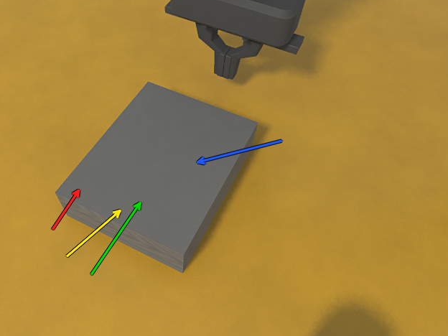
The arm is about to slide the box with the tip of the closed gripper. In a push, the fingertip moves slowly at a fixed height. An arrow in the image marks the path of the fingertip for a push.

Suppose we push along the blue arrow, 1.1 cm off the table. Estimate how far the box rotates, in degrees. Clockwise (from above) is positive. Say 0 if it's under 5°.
-18
